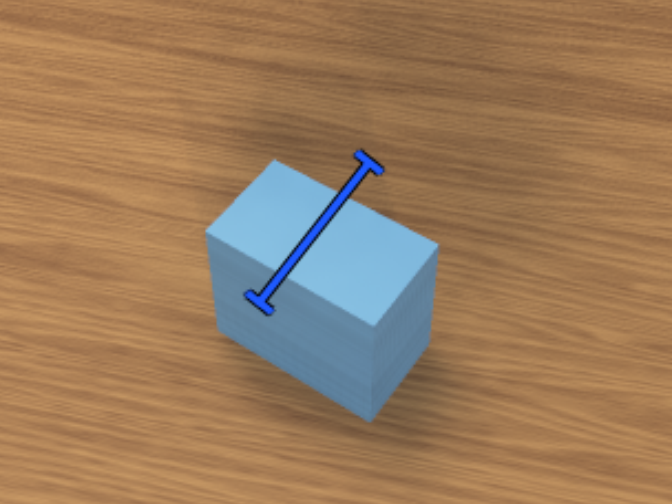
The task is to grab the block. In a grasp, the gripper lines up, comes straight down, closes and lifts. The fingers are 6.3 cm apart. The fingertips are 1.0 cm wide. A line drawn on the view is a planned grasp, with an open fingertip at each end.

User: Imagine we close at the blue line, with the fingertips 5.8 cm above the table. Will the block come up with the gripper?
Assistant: No.
